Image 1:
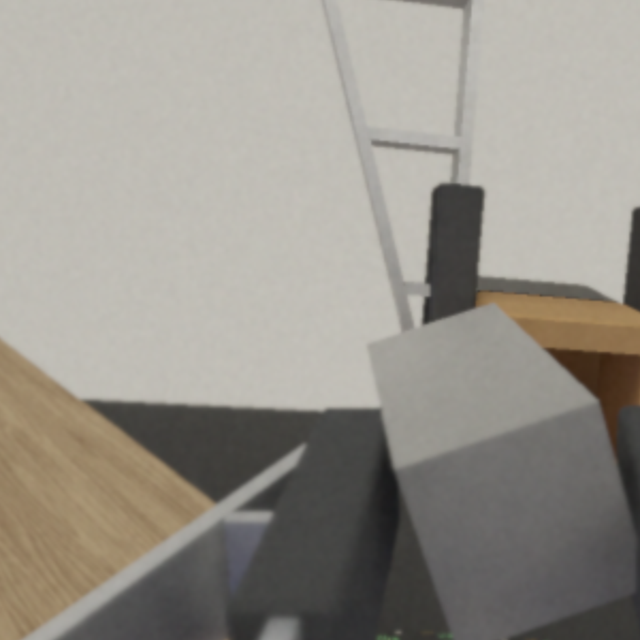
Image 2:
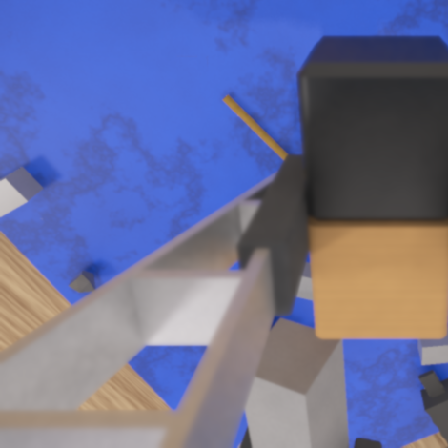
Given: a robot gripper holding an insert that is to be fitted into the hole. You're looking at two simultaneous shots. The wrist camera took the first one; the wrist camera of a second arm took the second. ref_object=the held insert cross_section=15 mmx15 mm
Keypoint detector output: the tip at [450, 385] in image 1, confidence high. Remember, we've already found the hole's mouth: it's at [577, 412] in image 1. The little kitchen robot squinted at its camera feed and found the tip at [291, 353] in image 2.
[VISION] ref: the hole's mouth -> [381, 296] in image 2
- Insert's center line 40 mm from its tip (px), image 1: [508, 494]
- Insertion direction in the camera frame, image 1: [-0.16, -0.24, 0.96]
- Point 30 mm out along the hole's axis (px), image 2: [381, 402]
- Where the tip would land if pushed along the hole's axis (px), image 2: [287, 311]
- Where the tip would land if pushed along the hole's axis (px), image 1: [441, 368]
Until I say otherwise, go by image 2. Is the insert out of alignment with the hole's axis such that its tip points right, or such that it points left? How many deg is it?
Left, 1°
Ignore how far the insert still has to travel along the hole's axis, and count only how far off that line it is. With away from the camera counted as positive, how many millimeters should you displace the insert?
2.2 mm
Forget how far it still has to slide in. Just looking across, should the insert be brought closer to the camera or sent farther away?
farther away
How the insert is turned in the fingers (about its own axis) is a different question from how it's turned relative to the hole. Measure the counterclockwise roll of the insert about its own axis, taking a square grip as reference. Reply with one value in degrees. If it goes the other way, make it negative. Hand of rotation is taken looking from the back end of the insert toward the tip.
+16
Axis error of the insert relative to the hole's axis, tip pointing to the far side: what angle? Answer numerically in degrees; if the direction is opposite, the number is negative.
-1
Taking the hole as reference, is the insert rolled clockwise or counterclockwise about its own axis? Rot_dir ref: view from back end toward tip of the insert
Counterclockwise
